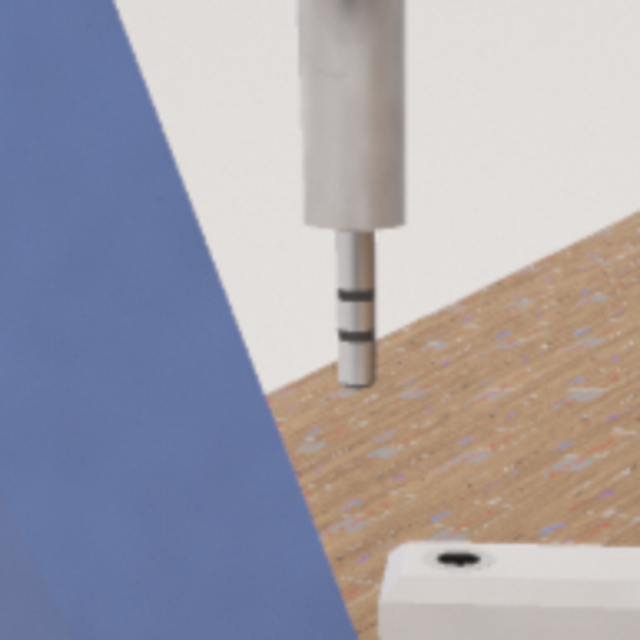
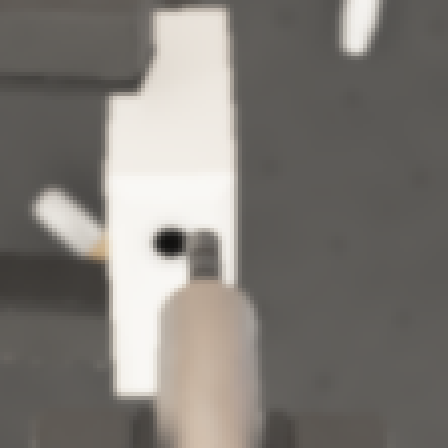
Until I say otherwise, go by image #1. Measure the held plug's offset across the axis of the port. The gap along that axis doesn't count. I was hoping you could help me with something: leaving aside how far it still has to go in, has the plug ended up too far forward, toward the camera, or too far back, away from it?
back
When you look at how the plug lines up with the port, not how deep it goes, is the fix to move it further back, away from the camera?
No
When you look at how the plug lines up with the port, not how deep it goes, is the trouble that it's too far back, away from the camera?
Yes
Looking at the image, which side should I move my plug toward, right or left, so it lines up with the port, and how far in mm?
Right, 9.3 mm
